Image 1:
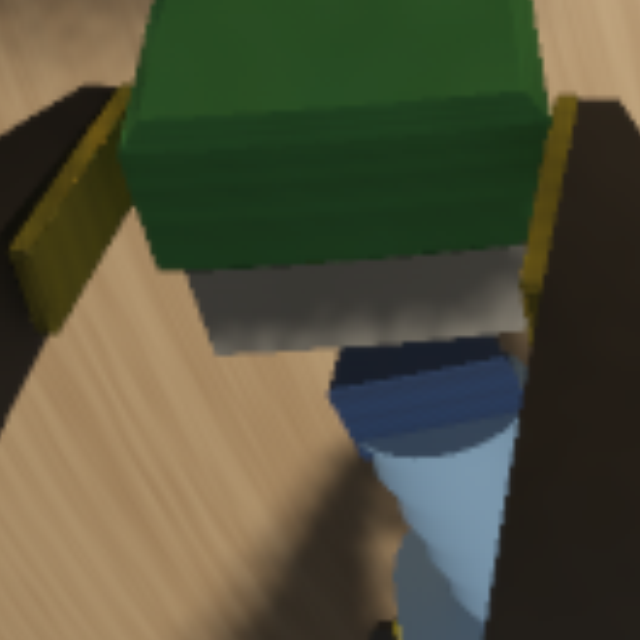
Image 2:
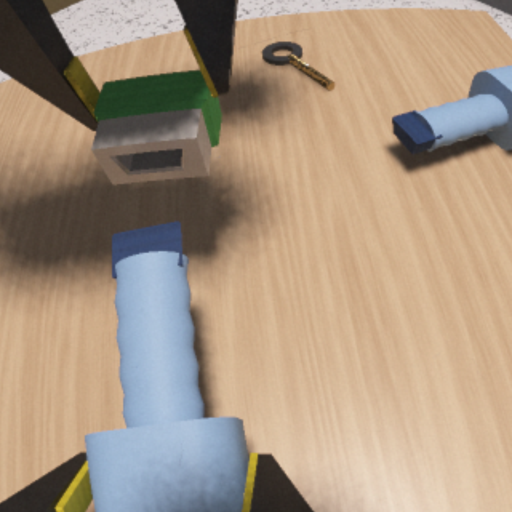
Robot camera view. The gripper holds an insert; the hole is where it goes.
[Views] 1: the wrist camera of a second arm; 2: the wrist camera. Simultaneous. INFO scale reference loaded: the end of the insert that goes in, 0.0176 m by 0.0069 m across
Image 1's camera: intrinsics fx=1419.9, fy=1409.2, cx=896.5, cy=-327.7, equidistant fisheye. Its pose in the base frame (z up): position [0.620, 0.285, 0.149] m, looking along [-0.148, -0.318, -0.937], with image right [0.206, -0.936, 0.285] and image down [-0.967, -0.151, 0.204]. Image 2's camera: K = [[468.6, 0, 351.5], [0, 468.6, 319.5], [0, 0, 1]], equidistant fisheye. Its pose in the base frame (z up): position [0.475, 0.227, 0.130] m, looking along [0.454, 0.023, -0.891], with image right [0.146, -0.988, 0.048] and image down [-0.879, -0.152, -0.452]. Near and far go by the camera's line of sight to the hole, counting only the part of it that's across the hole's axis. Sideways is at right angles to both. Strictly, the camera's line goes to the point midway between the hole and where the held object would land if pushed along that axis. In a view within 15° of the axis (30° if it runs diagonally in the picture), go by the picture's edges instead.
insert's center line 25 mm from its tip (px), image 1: (483, 488)
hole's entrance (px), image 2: (150, 162)
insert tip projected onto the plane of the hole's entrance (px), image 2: (158, 176)
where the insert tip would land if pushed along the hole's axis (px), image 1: (381, 219)
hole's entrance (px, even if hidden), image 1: (382, 272)
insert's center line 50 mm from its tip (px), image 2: (167, 442)
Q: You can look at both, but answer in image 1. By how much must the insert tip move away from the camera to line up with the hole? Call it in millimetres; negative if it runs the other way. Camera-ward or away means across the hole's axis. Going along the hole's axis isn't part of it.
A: -6
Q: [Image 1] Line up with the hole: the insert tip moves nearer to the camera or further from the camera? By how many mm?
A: nearer, 6 mm
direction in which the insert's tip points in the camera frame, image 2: [-0.19, -0.95, 0.24]
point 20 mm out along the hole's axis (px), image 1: (421, 421)
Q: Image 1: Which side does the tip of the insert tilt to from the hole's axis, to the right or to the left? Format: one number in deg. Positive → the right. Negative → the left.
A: -7.7
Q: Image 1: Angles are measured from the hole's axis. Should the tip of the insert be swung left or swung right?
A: It should be swung right.
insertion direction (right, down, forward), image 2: [-0.06, -0.95, 0.29]
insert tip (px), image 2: (149, 233)
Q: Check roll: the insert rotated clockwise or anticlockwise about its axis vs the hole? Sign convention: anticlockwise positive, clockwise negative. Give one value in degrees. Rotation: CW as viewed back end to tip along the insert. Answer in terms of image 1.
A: -0.6
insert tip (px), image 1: (412, 347)
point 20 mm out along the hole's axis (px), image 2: (139, 233)
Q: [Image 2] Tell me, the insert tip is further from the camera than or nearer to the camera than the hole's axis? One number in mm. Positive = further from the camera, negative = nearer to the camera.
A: 6
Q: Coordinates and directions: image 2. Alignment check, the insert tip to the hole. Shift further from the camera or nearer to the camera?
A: nearer
